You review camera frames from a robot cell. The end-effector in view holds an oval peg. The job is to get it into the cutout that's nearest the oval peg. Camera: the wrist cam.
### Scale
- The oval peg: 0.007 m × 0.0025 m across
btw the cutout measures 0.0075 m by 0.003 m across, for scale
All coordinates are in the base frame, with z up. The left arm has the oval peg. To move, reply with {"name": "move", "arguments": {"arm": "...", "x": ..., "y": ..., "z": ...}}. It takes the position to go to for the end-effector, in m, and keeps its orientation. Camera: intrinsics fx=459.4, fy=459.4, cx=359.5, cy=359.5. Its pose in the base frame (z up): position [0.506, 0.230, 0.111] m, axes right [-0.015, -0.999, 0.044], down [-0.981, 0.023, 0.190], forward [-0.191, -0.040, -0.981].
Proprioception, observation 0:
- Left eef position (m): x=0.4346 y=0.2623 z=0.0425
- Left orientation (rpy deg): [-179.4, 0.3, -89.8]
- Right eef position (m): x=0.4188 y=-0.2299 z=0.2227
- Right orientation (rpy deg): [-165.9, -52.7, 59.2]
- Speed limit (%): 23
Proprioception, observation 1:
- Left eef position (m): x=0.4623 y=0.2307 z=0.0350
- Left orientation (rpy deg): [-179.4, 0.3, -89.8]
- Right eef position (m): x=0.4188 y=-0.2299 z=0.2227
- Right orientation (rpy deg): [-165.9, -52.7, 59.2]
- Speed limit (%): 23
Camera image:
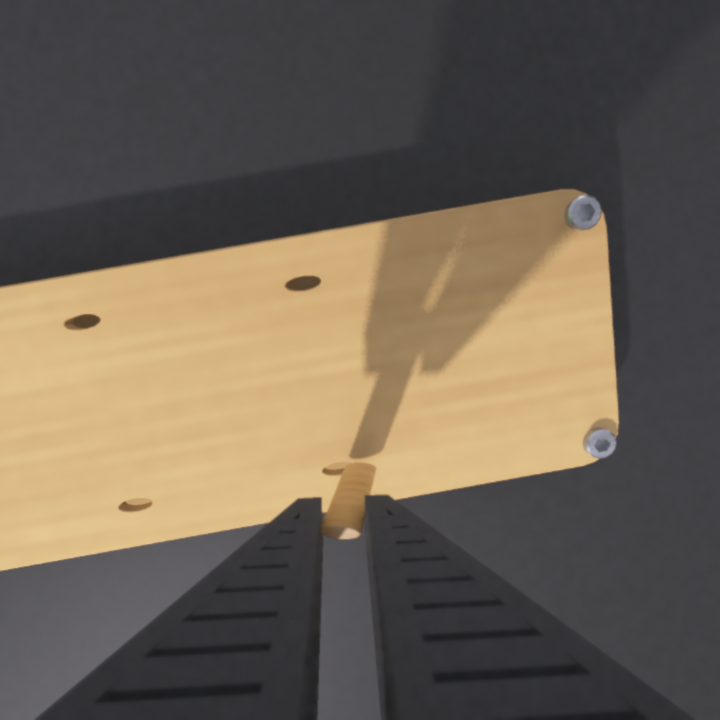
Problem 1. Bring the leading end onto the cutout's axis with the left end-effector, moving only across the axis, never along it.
{"name": "move", "arguments": {"arm": "left", "x": 0.4613, "y": 0.2355, "z": 0.0350}}

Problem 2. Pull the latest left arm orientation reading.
[-179.4, 0.3, -89.8]

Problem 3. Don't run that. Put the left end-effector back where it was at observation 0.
{"name": "move", "arguments": {"arm": "left", "x": 0.4346, "y": 0.2623, "z": 0.0425}}
